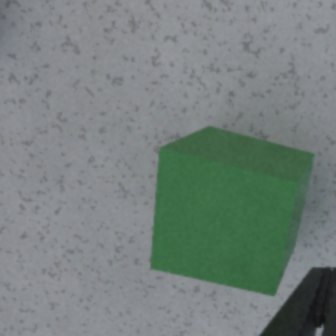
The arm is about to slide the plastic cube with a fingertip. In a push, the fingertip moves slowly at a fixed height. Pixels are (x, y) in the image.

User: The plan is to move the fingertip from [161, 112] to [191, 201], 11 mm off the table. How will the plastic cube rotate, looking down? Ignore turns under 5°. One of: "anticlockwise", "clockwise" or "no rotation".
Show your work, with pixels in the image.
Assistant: In the image, it goes mostly down.
The center of mass is at [239, 206]. Projected to the push's height, it's at [246, 199].
The push's line passes left of the center of mass.
Pushing down, left of the center of mass, turns it counterclockwise.
Answer: anticlockwise
